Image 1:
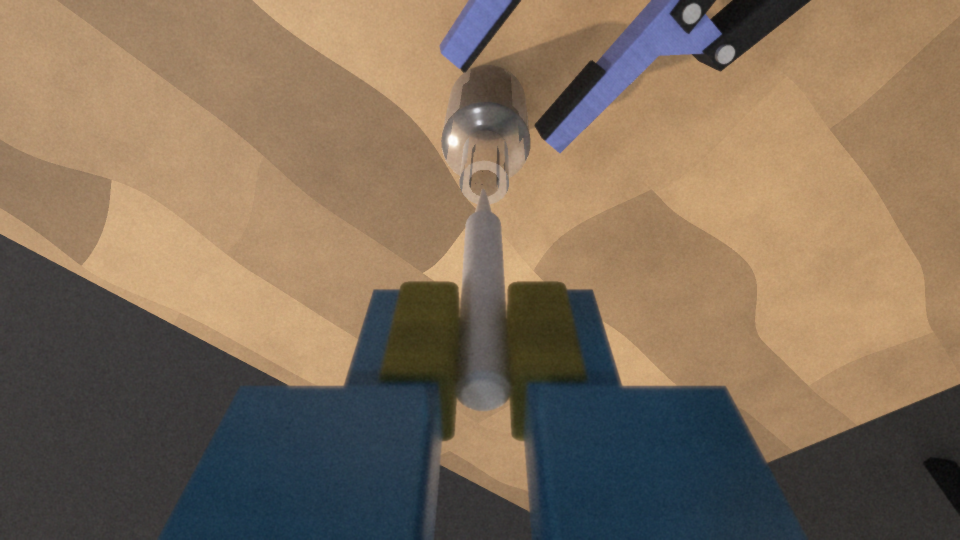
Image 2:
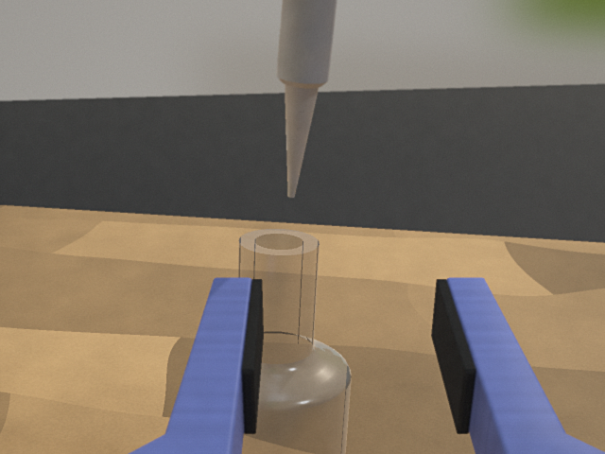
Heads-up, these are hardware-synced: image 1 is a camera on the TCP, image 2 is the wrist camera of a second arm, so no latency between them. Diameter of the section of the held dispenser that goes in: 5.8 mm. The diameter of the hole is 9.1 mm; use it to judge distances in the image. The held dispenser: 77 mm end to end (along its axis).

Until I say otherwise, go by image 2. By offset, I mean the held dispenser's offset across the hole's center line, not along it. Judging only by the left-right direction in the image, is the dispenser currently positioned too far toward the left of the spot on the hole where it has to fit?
No
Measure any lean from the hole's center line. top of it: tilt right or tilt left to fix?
left
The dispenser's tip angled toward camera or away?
away
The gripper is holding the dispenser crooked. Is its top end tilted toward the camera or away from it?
toward
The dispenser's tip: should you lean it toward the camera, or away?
toward
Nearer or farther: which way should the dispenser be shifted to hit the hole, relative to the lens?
Farther
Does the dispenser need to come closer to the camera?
No.
